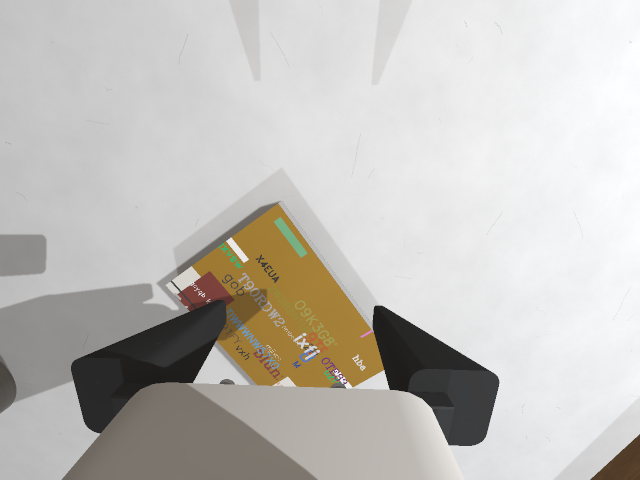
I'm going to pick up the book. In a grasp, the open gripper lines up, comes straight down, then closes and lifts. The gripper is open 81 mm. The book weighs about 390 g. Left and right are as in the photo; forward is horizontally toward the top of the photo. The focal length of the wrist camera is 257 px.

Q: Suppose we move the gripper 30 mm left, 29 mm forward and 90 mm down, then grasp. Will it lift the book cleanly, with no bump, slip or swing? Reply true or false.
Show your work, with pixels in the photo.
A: Open fingertips: [226, 226] and [319, 229]
Their height above the table: 13 mm
Way in: clear.
The fingers overlap it by 7 mm from their tips.
They meet a corner or a slope.
That's too steep for friction to hold.
Answer: false

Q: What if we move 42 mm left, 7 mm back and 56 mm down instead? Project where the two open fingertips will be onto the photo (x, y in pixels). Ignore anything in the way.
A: [198, 281] and [303, 285]

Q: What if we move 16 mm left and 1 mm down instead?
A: [197, 310] and [343, 315]

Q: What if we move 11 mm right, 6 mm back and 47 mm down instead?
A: [265, 284] and [375, 288]

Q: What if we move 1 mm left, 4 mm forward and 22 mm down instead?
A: [236, 287] and [364, 291]

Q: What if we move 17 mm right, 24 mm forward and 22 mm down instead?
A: [264, 257] and [396, 262]

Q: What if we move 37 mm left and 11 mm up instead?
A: [146, 322] and [305, 327]

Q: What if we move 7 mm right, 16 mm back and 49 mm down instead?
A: [260, 296] and [368, 299]
